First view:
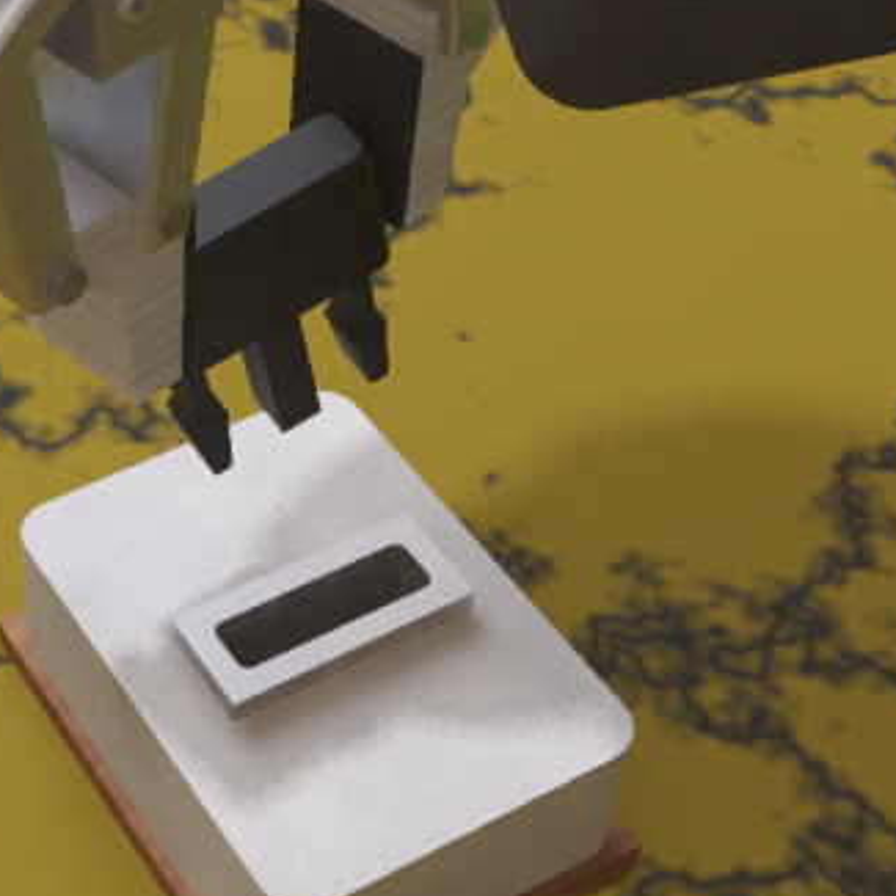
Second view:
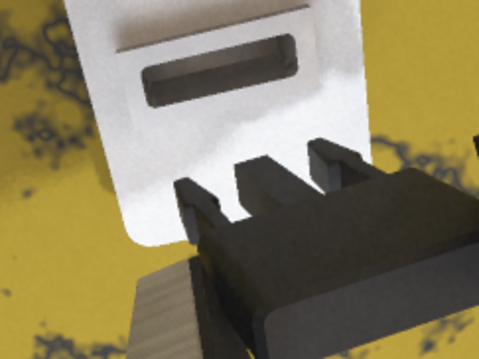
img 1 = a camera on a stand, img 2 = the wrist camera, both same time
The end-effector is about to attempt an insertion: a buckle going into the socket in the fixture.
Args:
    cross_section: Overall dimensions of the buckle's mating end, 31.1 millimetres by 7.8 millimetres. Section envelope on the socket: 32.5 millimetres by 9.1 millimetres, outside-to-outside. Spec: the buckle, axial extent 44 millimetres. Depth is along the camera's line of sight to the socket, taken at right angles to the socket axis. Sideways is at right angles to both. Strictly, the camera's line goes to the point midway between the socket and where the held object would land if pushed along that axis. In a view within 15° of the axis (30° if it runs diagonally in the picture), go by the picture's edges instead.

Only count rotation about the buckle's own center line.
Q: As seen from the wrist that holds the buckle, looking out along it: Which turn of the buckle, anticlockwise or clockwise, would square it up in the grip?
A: Anticlockwise

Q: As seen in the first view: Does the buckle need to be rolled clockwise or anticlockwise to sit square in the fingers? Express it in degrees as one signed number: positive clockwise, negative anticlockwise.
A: -15
